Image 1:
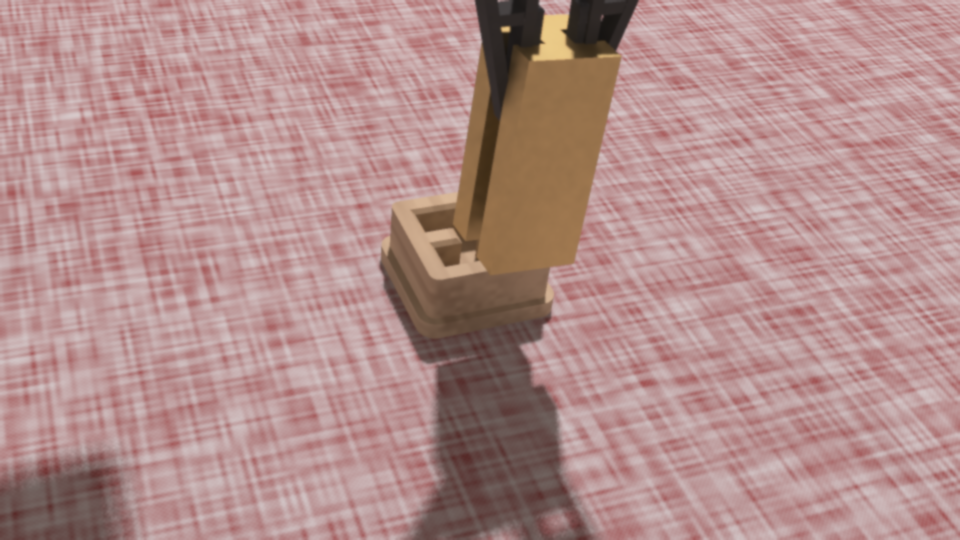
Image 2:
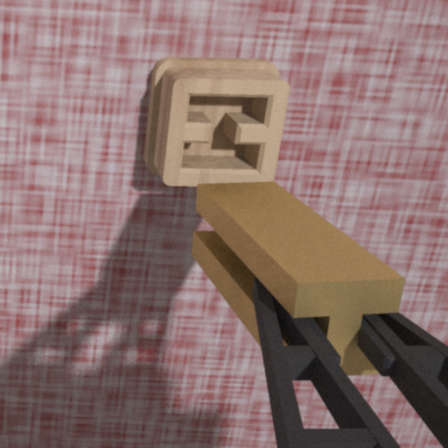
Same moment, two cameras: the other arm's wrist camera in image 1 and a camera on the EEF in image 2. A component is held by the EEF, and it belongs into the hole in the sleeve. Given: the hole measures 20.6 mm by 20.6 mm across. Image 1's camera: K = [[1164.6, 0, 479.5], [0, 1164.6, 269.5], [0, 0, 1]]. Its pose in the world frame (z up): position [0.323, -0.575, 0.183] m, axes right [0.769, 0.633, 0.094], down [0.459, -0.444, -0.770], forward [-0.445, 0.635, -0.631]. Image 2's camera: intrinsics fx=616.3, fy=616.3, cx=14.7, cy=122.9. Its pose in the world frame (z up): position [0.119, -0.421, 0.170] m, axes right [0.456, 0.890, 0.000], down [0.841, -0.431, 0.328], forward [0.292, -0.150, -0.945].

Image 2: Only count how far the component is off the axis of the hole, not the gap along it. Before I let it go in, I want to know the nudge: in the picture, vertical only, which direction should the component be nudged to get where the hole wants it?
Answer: Up

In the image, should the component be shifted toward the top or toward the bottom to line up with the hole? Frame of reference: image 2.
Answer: Toward the top

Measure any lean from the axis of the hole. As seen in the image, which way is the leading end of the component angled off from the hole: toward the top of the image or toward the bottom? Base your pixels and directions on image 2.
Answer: bottom

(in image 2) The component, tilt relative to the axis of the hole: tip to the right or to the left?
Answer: left

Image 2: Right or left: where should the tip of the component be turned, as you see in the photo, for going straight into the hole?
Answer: right

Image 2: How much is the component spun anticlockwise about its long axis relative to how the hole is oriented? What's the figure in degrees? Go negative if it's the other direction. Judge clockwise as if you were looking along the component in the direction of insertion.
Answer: 1

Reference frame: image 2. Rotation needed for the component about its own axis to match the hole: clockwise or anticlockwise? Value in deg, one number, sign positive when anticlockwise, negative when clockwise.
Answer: -1

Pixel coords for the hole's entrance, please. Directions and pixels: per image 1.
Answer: x=470, y=230

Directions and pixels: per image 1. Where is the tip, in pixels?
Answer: x=512, y=243

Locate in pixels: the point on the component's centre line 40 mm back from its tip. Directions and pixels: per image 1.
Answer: x=544, y=77

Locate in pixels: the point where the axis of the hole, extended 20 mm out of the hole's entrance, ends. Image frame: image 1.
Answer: x=478, y=159

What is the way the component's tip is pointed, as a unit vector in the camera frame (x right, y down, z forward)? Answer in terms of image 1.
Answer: [-0.14, 0.82, 0.56]

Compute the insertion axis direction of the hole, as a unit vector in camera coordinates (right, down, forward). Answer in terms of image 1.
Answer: [-0.09, 0.77, 0.63]

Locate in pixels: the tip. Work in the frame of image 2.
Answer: x=232, y=218

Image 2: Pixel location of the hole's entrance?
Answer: x=224, y=134

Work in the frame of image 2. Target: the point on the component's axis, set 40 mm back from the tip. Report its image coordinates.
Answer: x=317, y=303

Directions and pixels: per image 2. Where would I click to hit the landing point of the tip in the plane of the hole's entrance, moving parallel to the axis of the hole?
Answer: x=219, y=200

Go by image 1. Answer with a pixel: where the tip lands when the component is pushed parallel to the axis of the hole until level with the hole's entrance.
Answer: x=507, y=280

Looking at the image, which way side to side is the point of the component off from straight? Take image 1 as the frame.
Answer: Left
